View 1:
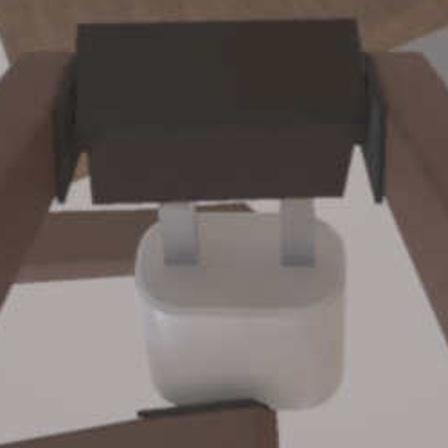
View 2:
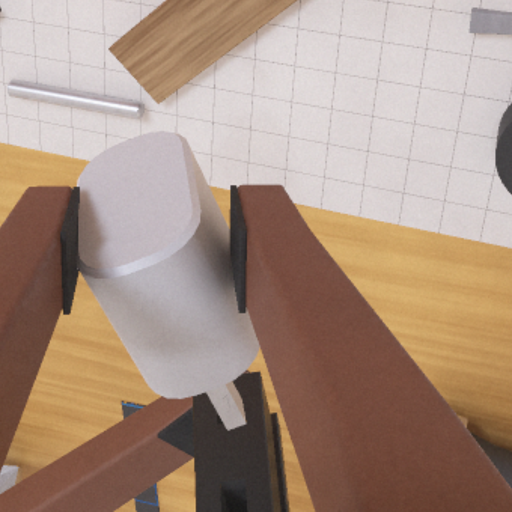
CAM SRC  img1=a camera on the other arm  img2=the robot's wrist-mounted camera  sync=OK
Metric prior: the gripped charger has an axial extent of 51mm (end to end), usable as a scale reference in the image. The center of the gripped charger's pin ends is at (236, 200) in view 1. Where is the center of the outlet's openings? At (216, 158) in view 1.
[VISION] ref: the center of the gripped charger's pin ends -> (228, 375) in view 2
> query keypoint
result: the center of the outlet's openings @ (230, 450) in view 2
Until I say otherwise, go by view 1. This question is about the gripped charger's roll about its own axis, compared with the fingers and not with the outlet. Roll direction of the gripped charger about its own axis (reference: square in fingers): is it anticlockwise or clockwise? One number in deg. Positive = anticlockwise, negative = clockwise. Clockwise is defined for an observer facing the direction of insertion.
4

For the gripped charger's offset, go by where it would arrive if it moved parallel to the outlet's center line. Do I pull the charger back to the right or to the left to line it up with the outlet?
left

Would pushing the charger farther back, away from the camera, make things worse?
Yes

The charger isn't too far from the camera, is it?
Yes, it is.

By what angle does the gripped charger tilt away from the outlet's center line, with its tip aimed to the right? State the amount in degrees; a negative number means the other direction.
-5

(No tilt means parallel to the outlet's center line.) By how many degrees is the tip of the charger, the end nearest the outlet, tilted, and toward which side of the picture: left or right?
5° to the left

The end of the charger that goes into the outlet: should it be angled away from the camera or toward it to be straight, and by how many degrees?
Toward the camera, 10°

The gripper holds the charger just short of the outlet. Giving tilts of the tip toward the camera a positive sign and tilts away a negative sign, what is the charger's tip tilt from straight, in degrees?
-10°

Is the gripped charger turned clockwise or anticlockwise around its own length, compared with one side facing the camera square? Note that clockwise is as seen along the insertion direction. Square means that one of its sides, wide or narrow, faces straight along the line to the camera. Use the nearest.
Anticlockwise
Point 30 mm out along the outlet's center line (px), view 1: (211, 243)
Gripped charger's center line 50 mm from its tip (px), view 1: (246, 356)
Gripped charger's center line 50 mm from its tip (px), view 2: (134, 199)
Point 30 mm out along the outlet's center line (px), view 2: (205, 363)
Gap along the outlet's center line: 19.7 mm
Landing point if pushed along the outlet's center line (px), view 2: (243, 431)
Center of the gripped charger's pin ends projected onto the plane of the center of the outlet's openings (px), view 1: (241, 141)
